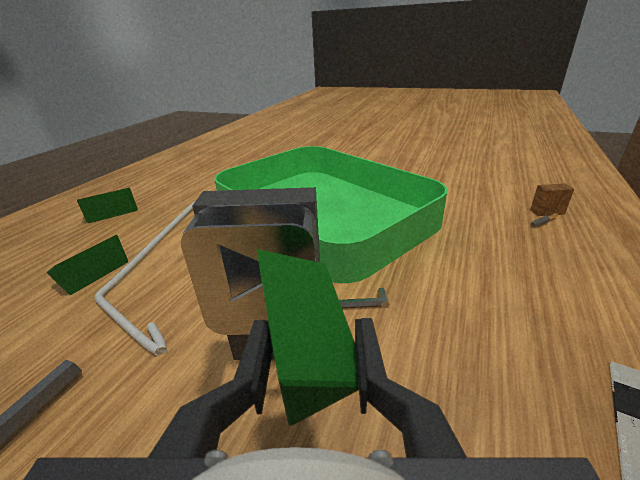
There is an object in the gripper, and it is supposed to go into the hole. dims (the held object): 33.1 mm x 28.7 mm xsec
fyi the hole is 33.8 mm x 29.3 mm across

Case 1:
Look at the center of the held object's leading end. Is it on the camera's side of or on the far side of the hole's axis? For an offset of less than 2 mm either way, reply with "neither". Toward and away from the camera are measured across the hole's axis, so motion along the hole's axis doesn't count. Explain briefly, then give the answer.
Tip at x=283, y=270, hole at x=244, y=273
Gap along the axis ≈ 14.1 mm
Pushed straight in, it lands at x=286, y=252
Its miss has a component of 31.0 px towards the camera
Scale that way ≈ 1.64 px/mm
Offset = 31.0 / 1.64 = 18.9 mm
=> Camera's side
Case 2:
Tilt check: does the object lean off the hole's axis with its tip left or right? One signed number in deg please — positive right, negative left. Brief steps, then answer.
Tip at x=283, y=270
50 mm back along its center line: x=307, y=374
If it were straight, that would be at x=265, y=364
The difference has a component of 44.7 px right
At about 3.01 px/mm, that's 44.7 / 3.01 = 14.9 mm
Its rear end leans asin(14.9 / 50) = 17° that way, so its tip points left
=> -17
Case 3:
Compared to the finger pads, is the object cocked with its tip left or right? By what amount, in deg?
Left, 15°
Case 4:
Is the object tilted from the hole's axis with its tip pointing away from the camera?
No
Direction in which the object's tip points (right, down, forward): [-0.24, -0.64, 0.73]
